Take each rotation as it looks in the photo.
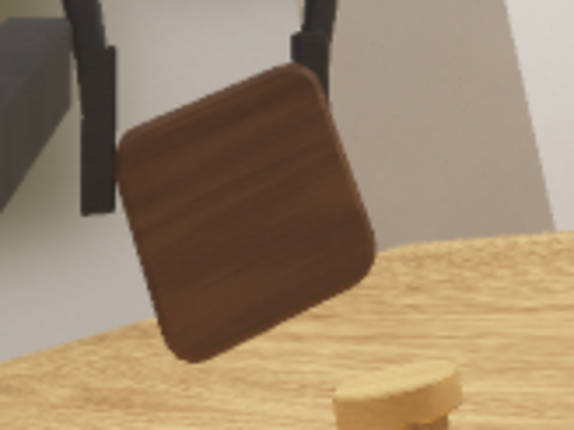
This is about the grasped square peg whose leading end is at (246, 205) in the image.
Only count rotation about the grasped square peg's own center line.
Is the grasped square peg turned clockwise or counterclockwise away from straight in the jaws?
counterclockwise

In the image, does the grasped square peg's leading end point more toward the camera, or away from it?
toward
